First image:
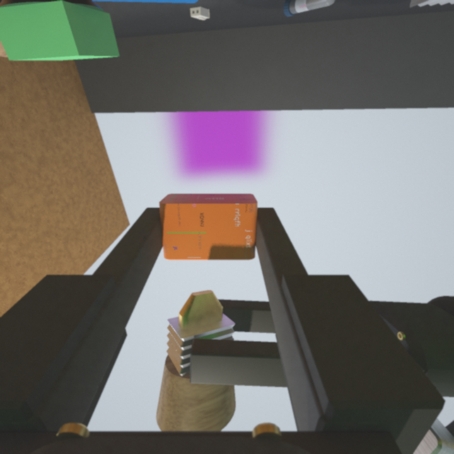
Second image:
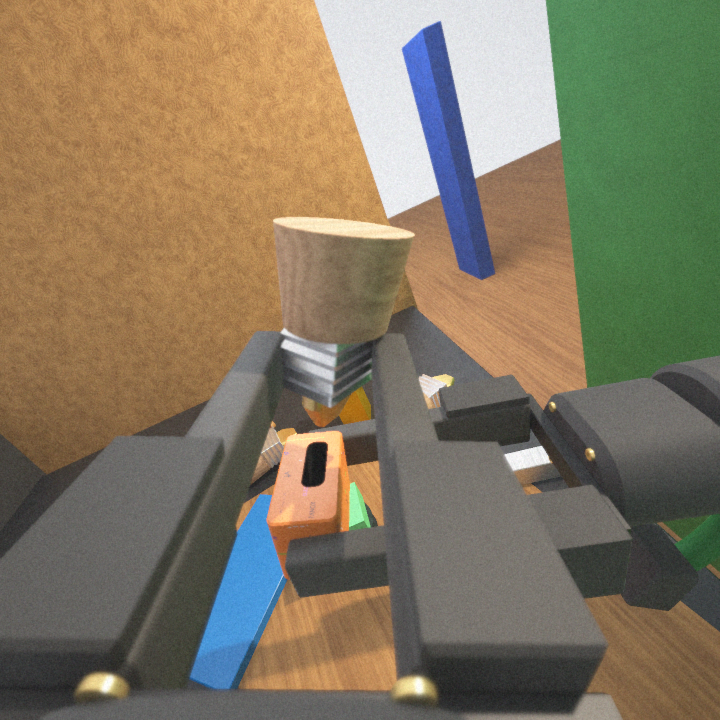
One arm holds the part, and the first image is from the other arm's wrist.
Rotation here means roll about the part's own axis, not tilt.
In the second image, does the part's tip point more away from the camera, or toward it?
away
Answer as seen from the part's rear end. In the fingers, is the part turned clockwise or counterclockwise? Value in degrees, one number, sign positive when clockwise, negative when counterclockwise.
31.3
